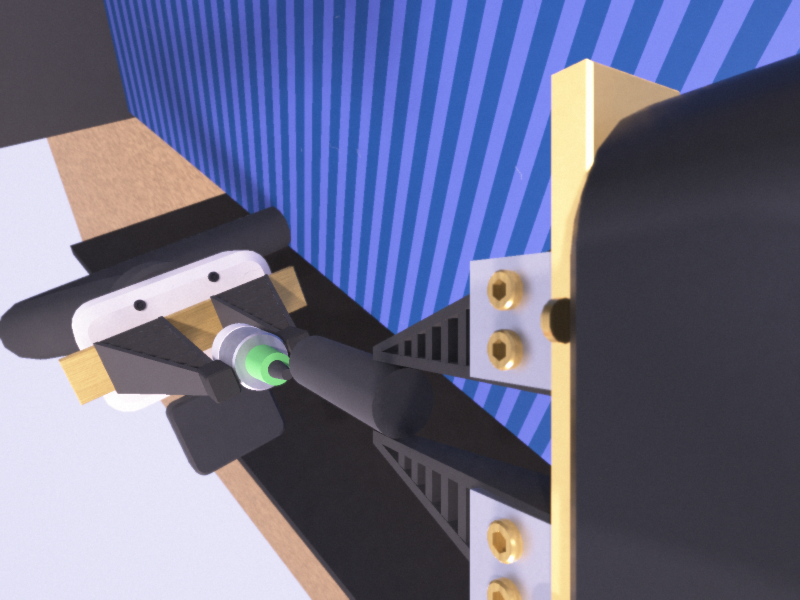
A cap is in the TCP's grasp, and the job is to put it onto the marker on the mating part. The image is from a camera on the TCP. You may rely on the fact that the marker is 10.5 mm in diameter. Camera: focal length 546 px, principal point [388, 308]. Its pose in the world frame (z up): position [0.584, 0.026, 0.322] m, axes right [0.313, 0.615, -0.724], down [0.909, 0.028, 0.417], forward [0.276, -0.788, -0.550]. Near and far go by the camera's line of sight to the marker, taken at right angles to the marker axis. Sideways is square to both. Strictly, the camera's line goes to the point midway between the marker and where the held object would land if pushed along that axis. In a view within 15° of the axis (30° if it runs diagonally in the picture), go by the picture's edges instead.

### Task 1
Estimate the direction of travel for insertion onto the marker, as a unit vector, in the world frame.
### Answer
[0.00, -0.99, -0.13]

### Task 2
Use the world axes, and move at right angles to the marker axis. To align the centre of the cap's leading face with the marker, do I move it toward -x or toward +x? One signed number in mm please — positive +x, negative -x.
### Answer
0.5

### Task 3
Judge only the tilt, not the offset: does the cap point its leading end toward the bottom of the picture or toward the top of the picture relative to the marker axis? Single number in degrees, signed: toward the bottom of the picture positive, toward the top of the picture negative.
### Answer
-1

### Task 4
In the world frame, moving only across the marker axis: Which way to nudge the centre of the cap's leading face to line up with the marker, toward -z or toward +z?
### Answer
+z

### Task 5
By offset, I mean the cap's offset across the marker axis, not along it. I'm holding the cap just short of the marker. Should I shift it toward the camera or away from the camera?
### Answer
I should shift it toward the camera.

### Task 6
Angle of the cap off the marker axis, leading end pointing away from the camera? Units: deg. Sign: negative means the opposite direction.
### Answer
1

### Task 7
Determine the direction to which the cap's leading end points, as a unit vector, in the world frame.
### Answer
[0.00, -0.99, -0.16]

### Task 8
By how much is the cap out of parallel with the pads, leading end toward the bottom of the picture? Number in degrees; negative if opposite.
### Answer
-5

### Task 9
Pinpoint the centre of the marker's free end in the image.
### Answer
[287, 374]

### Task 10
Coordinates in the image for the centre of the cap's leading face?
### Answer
[313, 361]

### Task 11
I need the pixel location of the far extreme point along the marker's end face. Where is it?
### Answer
[292, 376]

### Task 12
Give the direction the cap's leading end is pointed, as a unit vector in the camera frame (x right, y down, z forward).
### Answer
[-0.49, -0.09, 0.87]

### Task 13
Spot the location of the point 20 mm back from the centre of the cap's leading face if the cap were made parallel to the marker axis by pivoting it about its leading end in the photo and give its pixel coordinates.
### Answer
[346, 374]

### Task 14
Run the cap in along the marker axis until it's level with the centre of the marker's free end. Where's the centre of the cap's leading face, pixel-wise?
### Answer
[310, 360]
